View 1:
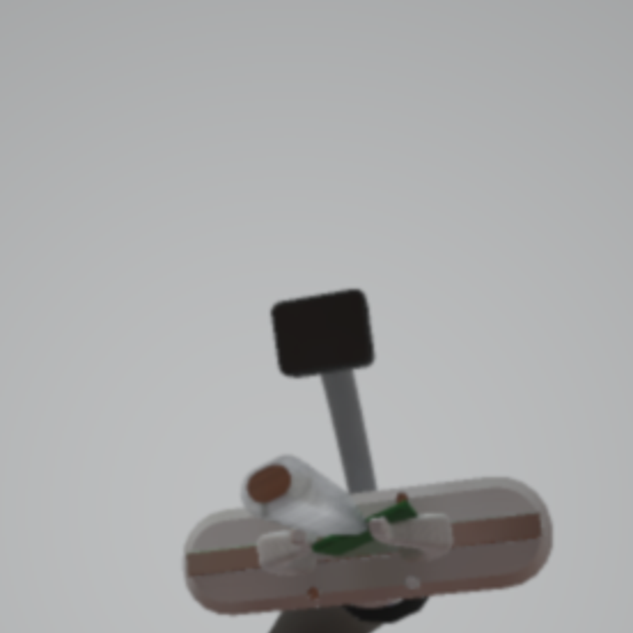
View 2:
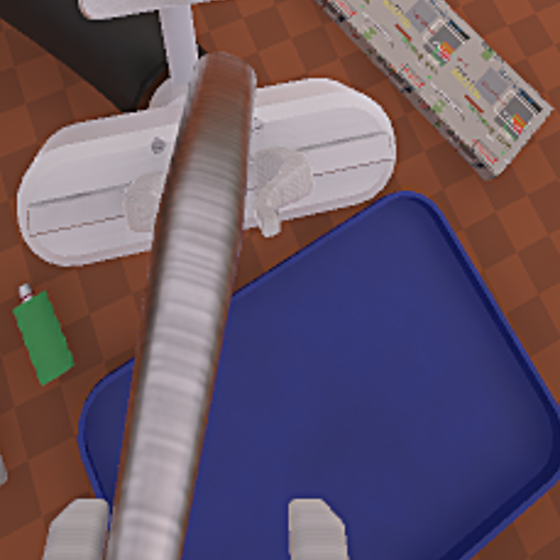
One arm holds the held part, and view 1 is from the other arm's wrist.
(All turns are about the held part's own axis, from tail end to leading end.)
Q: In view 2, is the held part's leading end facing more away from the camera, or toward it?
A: Away
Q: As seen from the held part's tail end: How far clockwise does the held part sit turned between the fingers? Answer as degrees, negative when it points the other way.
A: 18
